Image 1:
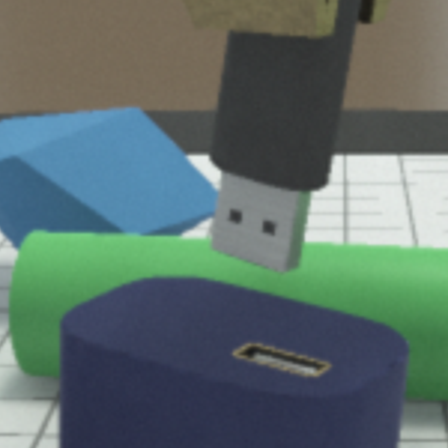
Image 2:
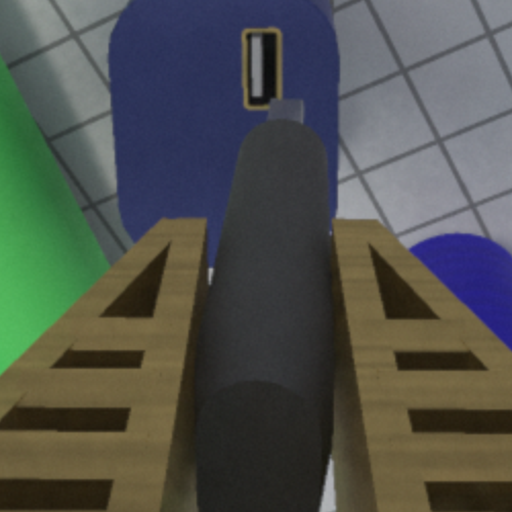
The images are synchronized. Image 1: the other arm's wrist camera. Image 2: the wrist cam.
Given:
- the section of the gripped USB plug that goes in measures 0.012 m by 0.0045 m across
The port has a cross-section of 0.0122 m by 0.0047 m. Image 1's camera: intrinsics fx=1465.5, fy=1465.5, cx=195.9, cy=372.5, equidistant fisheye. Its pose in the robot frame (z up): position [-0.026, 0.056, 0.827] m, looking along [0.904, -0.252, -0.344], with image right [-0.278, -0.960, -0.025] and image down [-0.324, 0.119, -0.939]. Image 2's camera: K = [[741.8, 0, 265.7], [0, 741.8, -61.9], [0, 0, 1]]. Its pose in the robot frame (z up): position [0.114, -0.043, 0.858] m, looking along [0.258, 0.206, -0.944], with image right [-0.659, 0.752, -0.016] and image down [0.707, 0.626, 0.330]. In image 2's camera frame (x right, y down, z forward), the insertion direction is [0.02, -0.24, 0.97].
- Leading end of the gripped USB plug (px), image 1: (254, 258)
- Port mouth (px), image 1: (281, 359)
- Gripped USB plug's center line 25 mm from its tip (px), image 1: (283, 80)
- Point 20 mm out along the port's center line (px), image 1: (291, 224)
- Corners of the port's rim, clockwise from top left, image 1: (235, 354), (252, 344), (327, 365), (312, 375)
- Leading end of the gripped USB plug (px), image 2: (286, 140)
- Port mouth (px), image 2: (262, 69)
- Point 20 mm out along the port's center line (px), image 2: (258, 134)
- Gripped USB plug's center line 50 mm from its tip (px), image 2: (259, 459)
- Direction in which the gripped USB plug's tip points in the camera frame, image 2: [0.06, -0.17, 0.98]
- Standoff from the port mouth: 15.2 mm
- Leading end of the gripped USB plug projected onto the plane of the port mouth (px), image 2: (285, 90)
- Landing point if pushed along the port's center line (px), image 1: (247, 361)

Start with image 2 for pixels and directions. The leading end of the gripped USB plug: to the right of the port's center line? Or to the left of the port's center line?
Right

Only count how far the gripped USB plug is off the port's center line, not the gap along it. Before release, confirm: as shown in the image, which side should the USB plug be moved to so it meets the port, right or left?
Left

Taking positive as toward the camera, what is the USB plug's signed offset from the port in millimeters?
-3.5 mm

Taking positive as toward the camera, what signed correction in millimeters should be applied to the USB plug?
+3.5 mm

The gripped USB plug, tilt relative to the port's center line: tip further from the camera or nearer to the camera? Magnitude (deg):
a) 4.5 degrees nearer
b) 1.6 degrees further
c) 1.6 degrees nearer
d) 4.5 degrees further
d

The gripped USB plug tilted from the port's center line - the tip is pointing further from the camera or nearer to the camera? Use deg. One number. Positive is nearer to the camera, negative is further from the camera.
-4.5

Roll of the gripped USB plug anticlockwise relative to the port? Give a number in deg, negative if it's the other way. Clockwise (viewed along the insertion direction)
-0.8

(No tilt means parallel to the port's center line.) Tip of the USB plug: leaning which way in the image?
Right

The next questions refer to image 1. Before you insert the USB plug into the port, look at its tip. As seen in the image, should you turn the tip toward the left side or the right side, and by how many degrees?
The right side, 5.3 degrees

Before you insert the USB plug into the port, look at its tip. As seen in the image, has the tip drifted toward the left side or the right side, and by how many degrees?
The left side, 5.3 degrees
